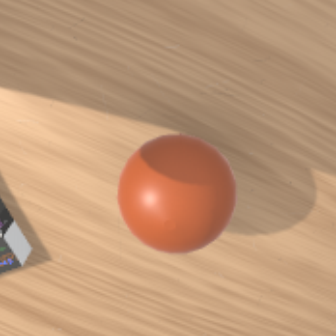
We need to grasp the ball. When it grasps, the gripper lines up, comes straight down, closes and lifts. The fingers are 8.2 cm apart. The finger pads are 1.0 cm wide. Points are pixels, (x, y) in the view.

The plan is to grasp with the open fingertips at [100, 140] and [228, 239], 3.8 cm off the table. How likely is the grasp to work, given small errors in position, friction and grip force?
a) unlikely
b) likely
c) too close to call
b
